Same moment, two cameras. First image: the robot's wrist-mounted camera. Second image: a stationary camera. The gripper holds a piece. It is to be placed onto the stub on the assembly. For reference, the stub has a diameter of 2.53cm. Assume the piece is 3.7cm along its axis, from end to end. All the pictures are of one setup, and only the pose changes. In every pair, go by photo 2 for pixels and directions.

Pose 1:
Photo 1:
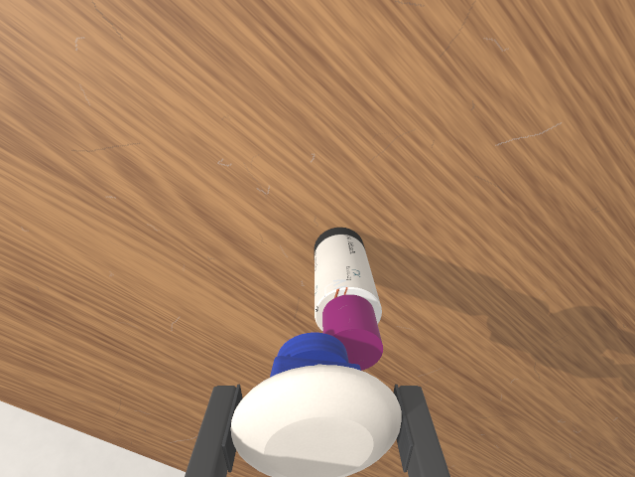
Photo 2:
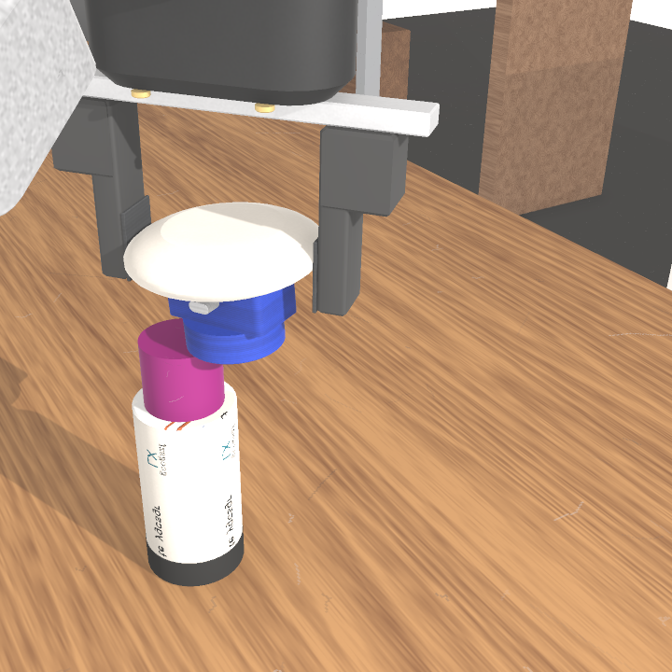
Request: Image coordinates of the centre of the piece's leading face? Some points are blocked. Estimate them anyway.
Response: (236,340)
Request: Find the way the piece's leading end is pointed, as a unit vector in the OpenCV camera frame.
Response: [0.05, 0.88, 0.48]

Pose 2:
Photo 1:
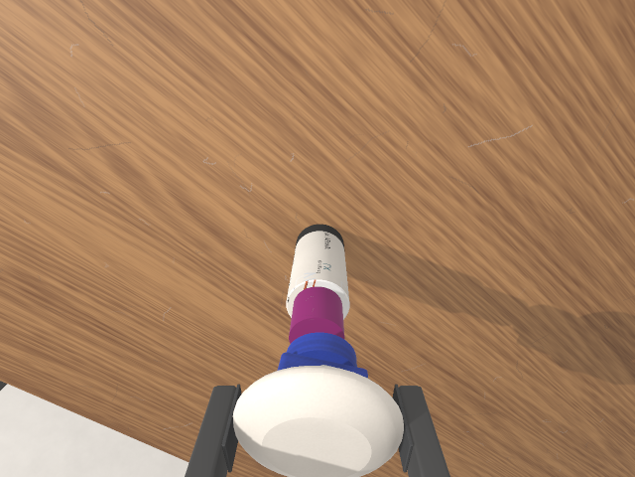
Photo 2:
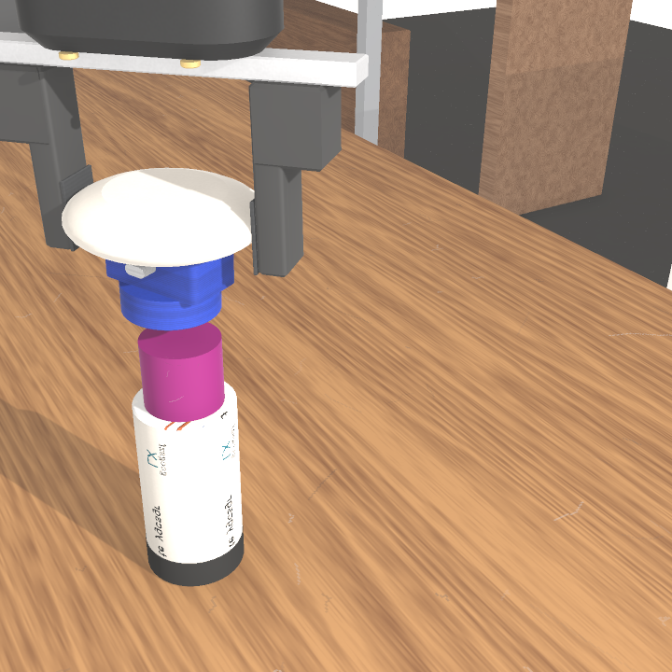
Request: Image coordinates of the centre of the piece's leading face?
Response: (171,306)
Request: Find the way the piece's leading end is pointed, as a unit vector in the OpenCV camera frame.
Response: [-0.04, 0.87, 0.50]

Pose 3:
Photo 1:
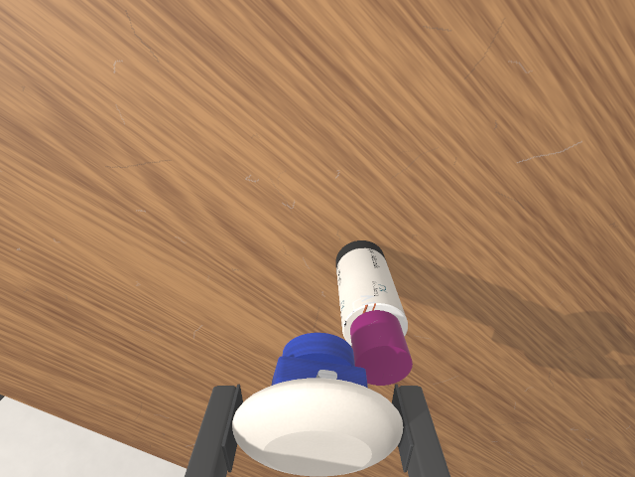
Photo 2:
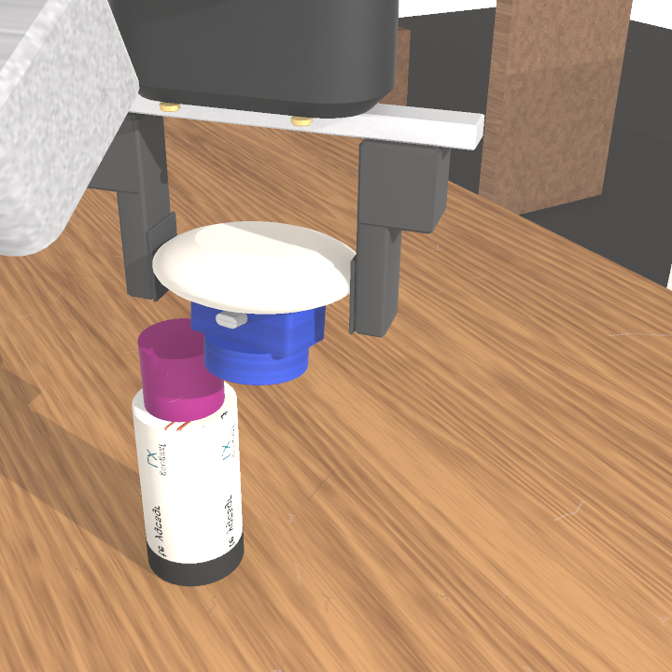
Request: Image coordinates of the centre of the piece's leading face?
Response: (256,363)
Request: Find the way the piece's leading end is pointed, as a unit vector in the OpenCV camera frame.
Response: [-0.06, 0.92, 0.38]

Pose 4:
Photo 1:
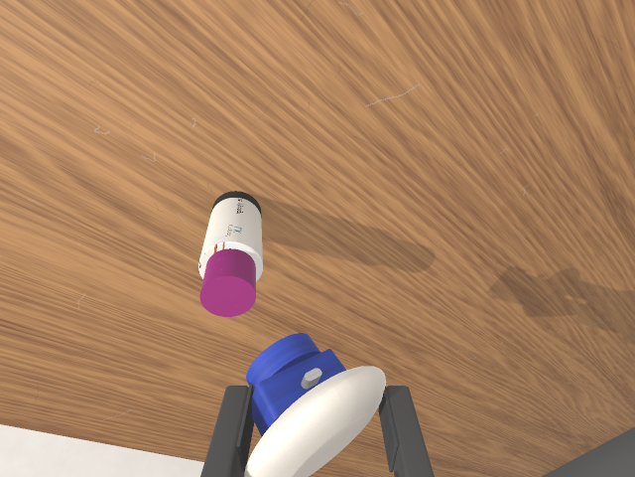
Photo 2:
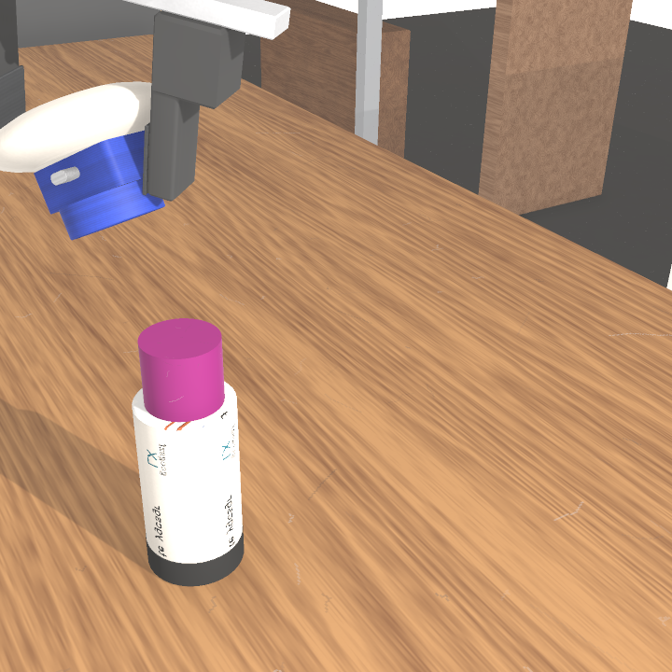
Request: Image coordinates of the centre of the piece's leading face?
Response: (118,223)
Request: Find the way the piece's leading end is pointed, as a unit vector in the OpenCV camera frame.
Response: [0.34, 0.93, 0.18]

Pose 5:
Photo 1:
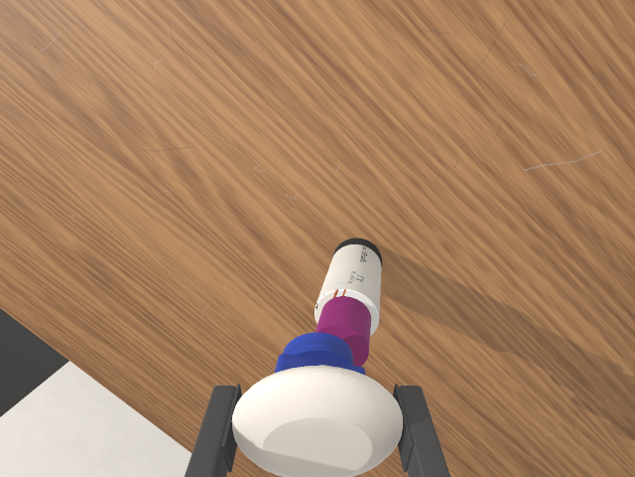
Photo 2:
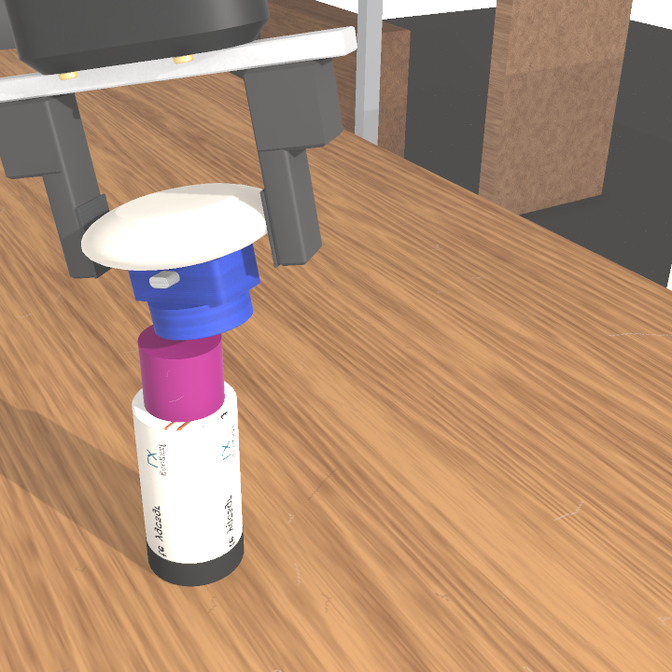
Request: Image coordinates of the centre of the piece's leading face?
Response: (204,320)
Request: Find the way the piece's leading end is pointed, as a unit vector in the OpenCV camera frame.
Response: [0.16, 0.92, 0.37]

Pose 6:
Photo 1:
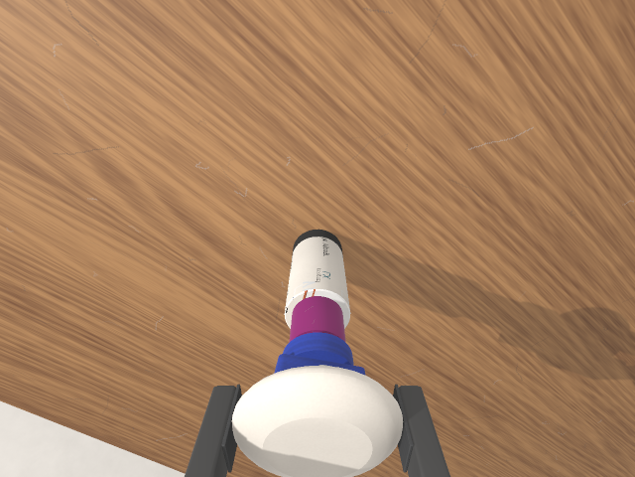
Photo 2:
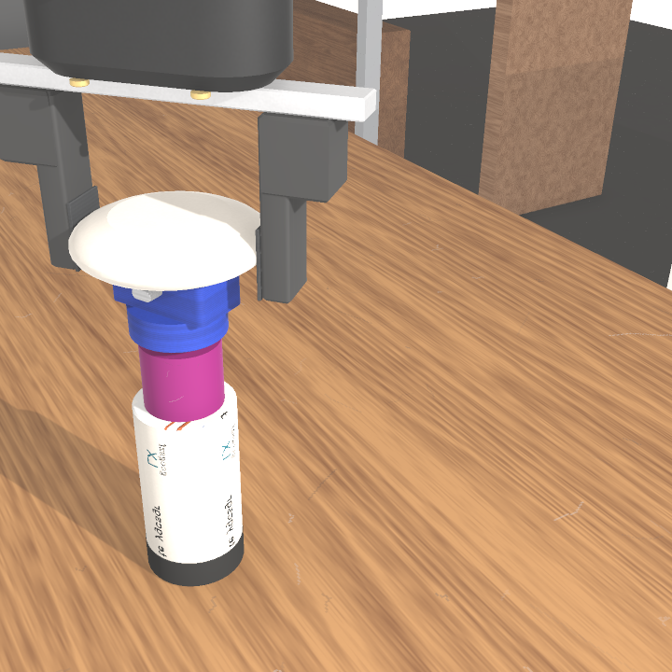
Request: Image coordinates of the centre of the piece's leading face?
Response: (179,328)
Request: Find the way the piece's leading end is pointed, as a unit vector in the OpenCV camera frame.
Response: [-0.01, 0.87, 0.49]
